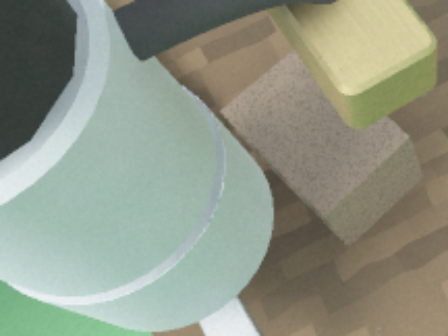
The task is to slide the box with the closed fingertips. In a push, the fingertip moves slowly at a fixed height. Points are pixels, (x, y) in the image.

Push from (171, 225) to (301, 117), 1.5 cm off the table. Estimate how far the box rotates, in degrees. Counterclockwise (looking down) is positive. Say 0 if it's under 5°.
-31
